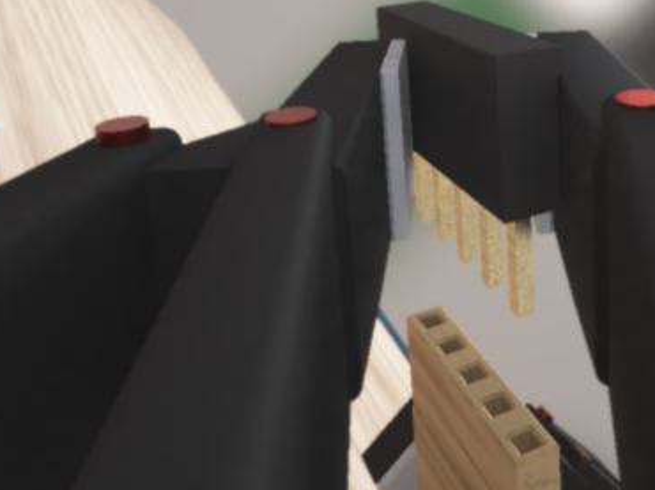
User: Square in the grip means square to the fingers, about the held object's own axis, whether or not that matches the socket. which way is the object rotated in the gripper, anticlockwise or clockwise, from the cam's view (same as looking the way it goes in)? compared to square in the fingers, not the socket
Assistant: anticlockwise
